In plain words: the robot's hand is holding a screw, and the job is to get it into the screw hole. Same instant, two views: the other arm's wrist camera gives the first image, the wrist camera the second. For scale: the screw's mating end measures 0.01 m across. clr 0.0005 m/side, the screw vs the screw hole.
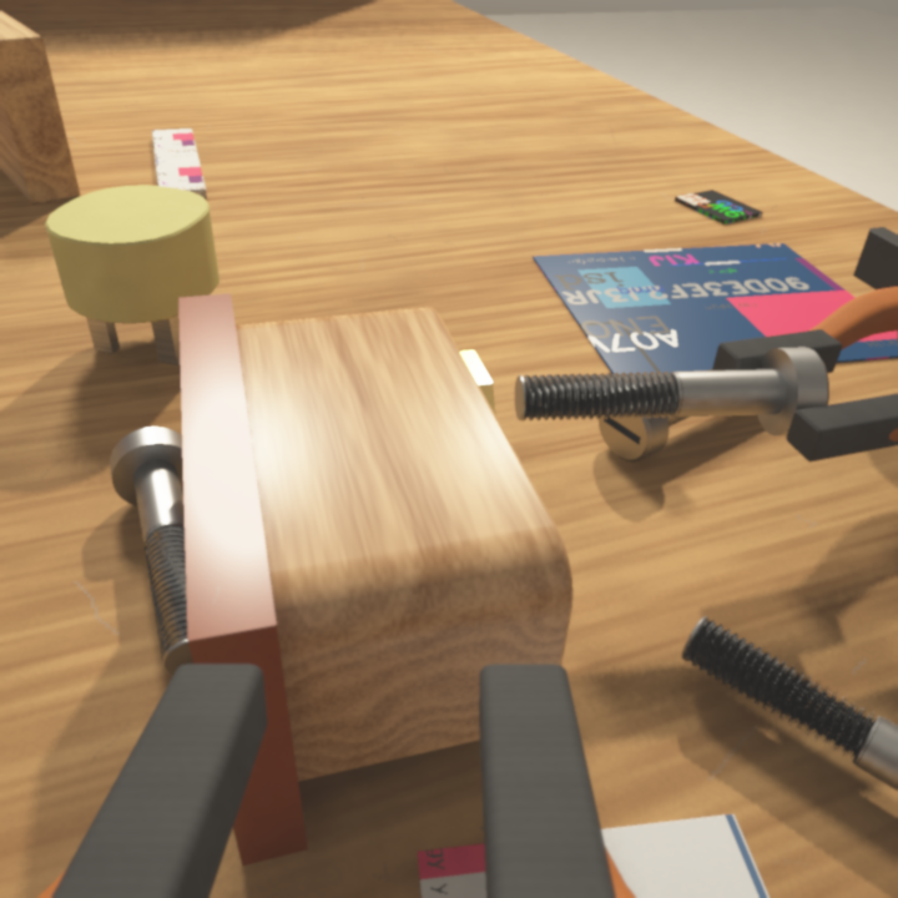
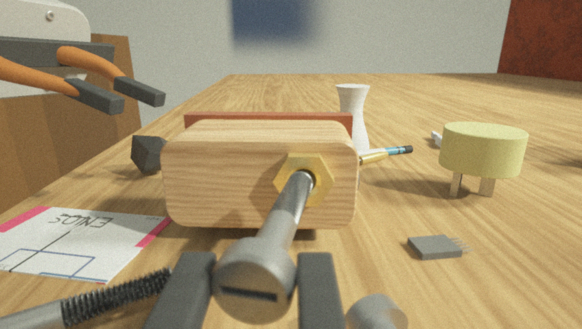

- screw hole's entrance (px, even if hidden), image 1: (479, 411)
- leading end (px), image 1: (518, 398)
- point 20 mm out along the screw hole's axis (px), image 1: (568, 400)
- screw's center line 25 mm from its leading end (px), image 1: (634, 395)
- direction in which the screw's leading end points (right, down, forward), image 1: [-0.99, 0.03, -0.11]
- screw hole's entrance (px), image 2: (303, 182)
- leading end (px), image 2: (300, 182)
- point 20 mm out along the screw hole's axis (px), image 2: (303, 203)
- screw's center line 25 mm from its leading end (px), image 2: (286, 211)
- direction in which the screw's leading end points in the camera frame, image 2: [0.20, -0.33, 0.92]
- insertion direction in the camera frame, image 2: [0.04, -0.33, 0.94]
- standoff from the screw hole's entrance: 7.8 mm
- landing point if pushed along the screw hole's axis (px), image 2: (300, 175)
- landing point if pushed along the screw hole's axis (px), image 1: (482, 402)
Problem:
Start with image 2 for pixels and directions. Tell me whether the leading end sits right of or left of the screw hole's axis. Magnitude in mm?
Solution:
1.2 mm left
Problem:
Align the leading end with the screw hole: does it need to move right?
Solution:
yes
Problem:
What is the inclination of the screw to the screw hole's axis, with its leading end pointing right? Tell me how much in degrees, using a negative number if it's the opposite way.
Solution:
10
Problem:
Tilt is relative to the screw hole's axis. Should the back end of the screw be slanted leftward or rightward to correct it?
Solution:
It should be slanted rightward.
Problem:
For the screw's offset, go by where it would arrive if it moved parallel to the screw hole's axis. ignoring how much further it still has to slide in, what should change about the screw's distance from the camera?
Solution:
make it farther
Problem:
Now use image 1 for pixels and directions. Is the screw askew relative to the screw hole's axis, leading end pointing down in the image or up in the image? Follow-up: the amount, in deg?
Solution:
6° up
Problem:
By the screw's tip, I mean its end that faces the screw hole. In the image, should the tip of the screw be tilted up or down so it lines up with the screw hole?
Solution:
down
